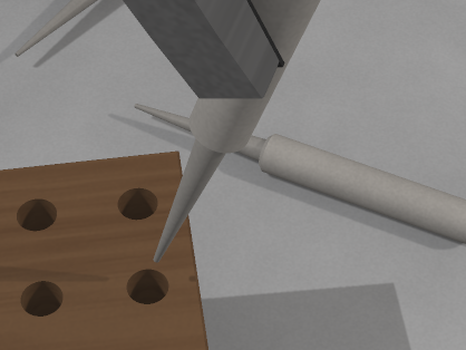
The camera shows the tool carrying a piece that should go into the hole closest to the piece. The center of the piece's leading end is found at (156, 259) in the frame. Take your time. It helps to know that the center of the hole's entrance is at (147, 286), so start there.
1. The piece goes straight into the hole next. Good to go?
No. Tilt the piece's upper end 18° left, pivoting on its tip. Move the piece 2 mm left and 1 mm closer to the camera. Then guide it straight in.
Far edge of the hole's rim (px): (146, 269)
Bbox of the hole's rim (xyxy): [126, 269, 168, 304]
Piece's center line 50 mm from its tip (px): (251, 61)
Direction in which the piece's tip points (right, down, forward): [-0.30, 0.56, 0.77]
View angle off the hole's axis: 34°
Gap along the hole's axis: 6 mm
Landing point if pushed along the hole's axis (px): (158, 280)
